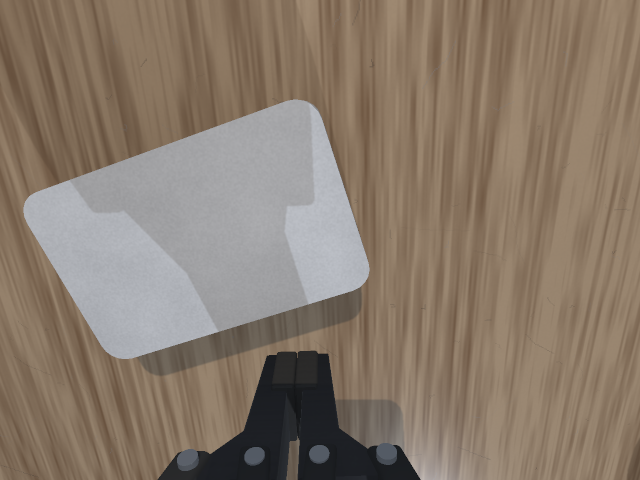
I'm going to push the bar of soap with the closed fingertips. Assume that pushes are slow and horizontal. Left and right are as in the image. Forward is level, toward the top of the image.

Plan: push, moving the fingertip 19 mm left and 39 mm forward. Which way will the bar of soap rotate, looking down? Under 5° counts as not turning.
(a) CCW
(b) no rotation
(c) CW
b
